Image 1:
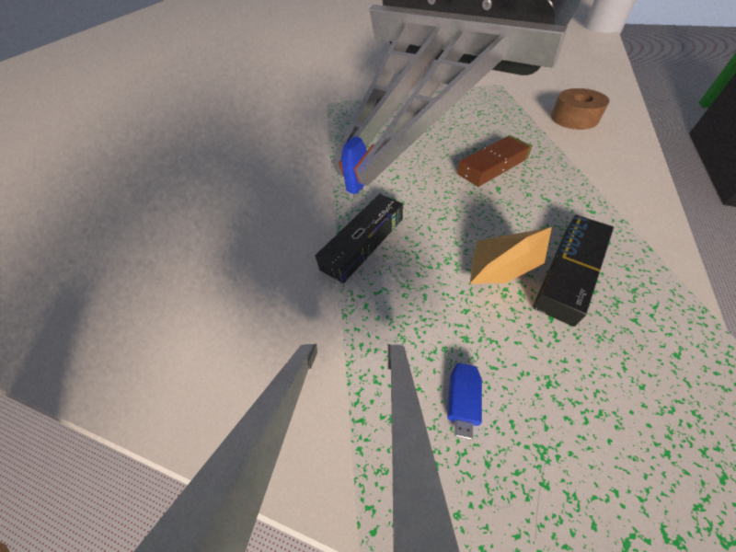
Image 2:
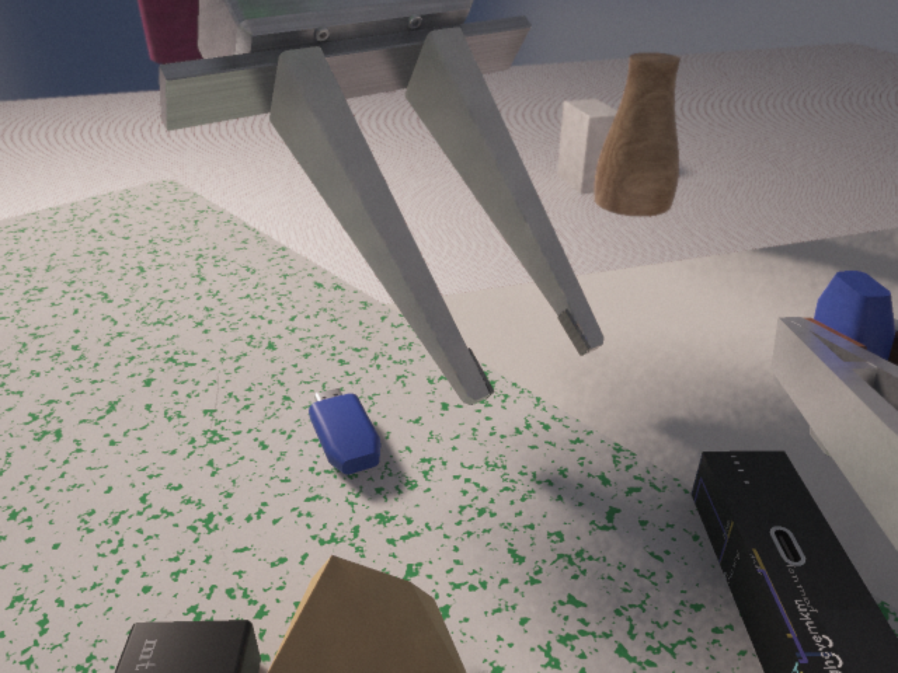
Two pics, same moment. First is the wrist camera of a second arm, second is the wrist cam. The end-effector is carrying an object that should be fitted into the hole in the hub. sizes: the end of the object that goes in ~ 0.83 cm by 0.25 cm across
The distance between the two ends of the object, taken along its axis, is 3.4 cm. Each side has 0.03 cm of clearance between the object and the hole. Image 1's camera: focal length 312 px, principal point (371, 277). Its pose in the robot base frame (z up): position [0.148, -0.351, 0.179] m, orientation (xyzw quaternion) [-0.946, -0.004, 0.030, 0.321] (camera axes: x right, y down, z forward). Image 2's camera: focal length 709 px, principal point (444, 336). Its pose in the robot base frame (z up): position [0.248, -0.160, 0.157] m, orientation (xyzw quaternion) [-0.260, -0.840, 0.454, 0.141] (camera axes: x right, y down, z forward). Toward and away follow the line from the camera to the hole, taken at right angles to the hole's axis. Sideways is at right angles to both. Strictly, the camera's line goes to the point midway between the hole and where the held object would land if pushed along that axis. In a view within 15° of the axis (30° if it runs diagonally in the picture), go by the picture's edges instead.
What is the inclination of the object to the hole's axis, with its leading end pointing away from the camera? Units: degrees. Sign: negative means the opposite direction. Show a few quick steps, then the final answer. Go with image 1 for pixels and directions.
Leading end at (358, 194)
30 mm back along its center line: (353, 149)
If it were straight, that would be at (353, 146)
The difference has a component of 3.1 px closer to the camera
At about 1.07 px/mm, that's 3.1 / 1.07 = 2.9 mm
Its top leans asin(2.9 / 30) = 6° that way, so its leading end points farther from the camera
=> 6
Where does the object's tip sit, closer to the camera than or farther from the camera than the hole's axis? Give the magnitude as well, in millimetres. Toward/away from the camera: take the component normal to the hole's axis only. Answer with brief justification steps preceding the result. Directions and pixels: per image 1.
Image 1: leading end at (358, 194), hole at (358, 233)
Image 2: leading end at (823, 444), hole at (787, 545)
Let g be the gap along the axis, d the offset away from image 1's camera, and s the offset to the right in image 1
s ≈ 3.0 mm
In image 1 it looks 22.3 mm out along the axis: 0.72 g + 0.7 d - 0.01 s = 22.3
In image 2 it looks -0.6 mm across the axis (right is positive): 0.98 d - 0.22 s = -0.6
Solving: g = 31.0 mm, d = 0.1 mm
=> 0.1 mm farther
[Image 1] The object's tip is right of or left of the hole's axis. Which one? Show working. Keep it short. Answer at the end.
Leading end at (358, 194), hole at (358, 233)
Gap along the axis ≈ 31.1 mm
Pushed straight in, it lands at (362, 233)
Its miss has a component of 4.5 px right
Scale that way ≈ 1.51 px/mm
Offset = 4.5 / 1.51 = 3.0 mm
=> right
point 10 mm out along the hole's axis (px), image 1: (356, 222)
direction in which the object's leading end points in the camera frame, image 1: [0.05, 0.53, 0.85]
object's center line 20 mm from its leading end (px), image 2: (845, 353)
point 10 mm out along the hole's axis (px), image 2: (800, 513)
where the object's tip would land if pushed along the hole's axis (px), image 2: (780, 553)
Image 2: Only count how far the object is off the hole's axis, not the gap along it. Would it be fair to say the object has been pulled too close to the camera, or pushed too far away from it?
pulled
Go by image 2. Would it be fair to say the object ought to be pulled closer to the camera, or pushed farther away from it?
pushed
